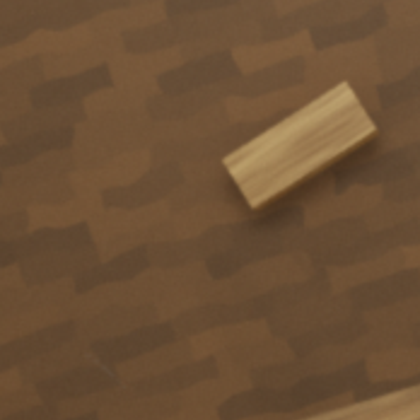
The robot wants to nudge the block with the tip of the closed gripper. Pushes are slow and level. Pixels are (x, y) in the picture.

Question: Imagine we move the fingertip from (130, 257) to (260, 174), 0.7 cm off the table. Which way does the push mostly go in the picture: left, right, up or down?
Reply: right

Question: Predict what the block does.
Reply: It slides along with almost no turn.
